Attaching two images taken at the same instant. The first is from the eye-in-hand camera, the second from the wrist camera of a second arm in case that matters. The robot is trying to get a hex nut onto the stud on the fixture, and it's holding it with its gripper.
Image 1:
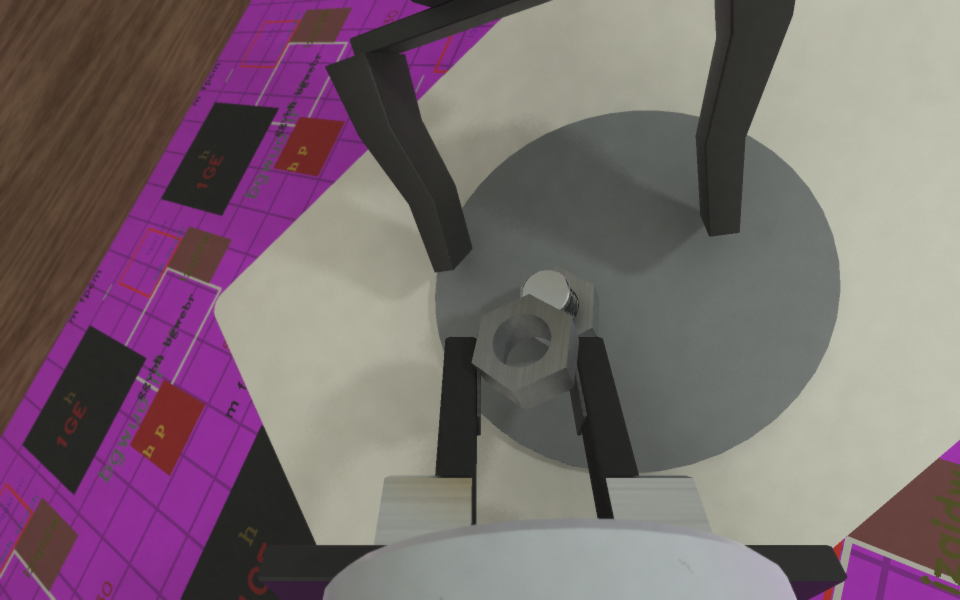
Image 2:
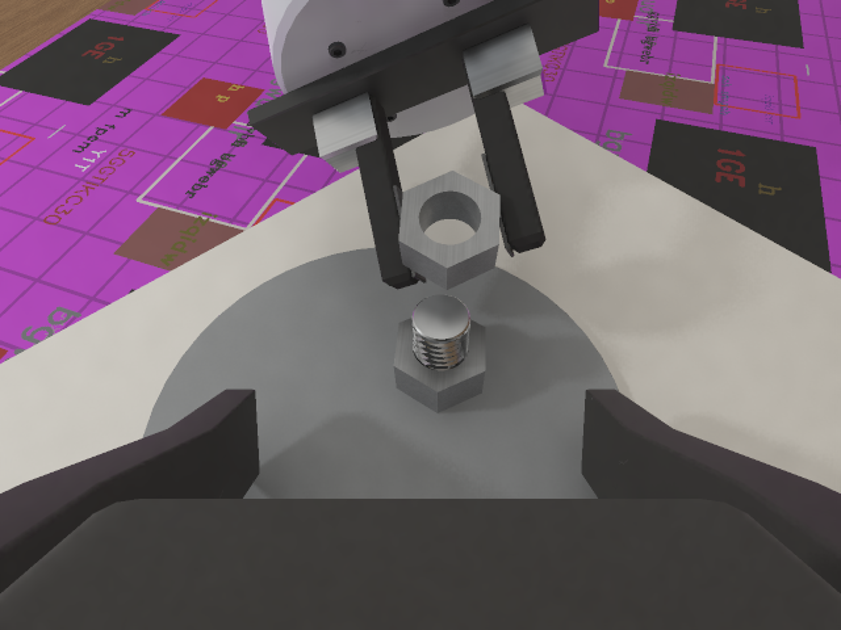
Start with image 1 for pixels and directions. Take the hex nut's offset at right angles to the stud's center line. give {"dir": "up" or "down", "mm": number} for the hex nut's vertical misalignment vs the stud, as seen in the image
{"dir": "down", "mm": 22.7}
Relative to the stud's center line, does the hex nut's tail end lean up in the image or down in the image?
Up
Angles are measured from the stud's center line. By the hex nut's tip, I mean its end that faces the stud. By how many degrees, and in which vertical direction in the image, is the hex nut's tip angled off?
14° down
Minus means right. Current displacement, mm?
3.8 mm
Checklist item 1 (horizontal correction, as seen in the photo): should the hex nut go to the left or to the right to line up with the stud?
Right
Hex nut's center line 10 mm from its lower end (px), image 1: x=524, y=345
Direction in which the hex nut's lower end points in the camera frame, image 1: [0.32, 0.54, 0.78]
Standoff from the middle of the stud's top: 0.0038 m
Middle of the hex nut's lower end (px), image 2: x=449, y=243
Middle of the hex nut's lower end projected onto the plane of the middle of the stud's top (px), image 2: x=449, y=252
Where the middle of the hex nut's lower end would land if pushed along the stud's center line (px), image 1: x=536, y=364
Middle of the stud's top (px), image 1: x=544, y=291
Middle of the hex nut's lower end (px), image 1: x=532, y=361
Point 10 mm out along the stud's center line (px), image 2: x=441, y=292
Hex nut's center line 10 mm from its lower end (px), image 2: x=449, y=224
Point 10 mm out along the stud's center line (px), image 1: x=536, y=280
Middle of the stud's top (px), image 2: x=441, y=316
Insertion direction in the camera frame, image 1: [0.36, 0.32, 0.88]
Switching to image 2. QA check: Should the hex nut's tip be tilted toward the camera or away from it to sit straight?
The tip should be tilted 14° toward the camera.
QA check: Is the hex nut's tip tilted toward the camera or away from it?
The tip is tilted 14° away from the camera.
